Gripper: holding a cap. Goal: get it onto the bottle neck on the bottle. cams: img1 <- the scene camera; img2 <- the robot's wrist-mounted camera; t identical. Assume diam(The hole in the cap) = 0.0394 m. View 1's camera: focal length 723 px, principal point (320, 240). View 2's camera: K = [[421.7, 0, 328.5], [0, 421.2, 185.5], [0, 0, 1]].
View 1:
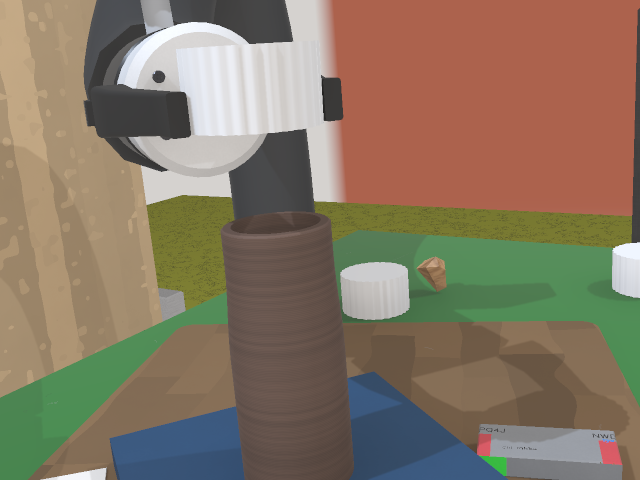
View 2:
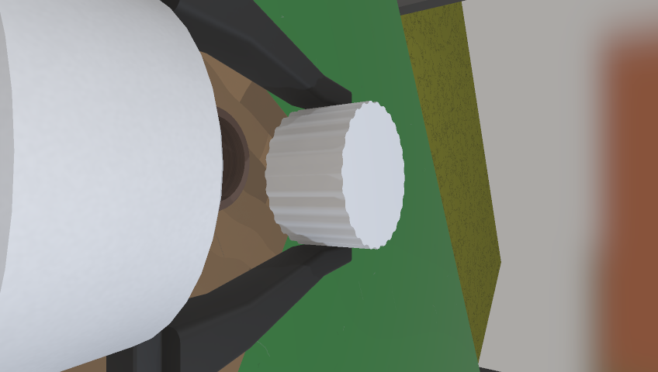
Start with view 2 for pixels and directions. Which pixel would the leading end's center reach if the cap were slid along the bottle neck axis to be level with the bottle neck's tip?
(233, 178)
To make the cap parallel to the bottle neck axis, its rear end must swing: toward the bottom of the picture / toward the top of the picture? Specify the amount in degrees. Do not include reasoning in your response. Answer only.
0.7° down
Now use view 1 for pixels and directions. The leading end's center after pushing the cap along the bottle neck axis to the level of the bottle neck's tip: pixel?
(265, 231)
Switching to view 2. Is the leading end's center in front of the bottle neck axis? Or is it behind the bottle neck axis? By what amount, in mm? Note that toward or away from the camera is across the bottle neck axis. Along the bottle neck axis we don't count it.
9 mm behind
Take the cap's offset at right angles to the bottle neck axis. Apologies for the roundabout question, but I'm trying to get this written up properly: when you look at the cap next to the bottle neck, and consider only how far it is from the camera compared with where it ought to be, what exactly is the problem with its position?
It's too far from the camera
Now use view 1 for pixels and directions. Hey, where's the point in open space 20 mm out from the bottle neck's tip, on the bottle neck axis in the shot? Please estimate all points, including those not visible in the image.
(270, 166)
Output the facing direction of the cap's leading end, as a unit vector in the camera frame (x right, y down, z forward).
[0.06, 0.96, 0.26]
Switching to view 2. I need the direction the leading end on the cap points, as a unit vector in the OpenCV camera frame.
[-0.85, 0.01, 0.52]
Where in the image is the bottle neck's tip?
(213, 158)
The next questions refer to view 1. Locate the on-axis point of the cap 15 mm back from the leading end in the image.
(250, 79)
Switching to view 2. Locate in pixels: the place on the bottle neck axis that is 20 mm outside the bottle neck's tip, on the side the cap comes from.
(255, 156)
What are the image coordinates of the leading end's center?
(308, 177)
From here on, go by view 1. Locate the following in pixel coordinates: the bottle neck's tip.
(275, 223)
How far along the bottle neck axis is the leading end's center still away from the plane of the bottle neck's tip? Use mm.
35 mm
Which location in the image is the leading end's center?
(254, 126)
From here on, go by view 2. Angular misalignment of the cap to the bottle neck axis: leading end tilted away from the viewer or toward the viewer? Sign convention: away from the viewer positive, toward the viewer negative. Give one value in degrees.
-1.2
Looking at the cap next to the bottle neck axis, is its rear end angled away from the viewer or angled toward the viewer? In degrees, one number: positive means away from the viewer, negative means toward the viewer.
1.2
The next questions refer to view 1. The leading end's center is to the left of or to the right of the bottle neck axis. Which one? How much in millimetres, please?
4 mm left
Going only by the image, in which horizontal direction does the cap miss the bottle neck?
Leftward
